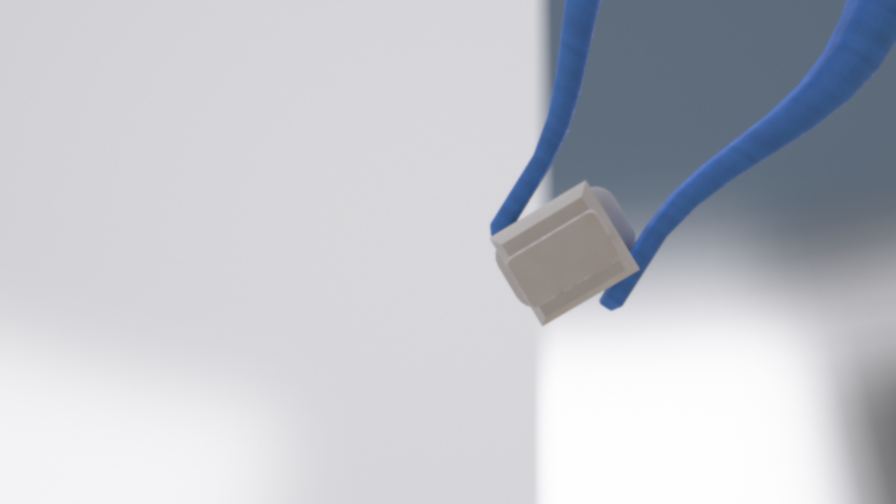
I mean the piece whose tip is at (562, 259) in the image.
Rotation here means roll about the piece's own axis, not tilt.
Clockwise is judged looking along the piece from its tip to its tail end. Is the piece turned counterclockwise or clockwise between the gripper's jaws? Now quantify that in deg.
clockwise, 27°
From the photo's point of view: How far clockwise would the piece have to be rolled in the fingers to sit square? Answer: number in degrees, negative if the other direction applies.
-27
